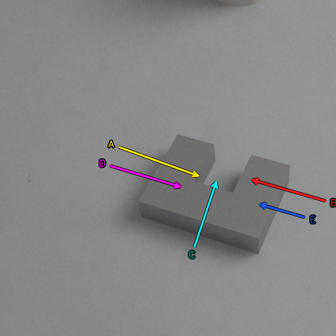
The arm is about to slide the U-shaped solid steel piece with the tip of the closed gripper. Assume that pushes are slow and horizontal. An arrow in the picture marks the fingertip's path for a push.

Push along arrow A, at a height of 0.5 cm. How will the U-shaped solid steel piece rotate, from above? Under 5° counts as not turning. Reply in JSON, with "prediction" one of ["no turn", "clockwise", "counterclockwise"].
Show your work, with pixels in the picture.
The push goes from (119, 147) to (198, 175).
In the picture, it goes mostly right.
The center of mass is at (214, 194).
The push's line passes above the center of mass.
Pushing right, above the center of mass, turns it clockwise.
Answer: {"prediction": "clockwise"}
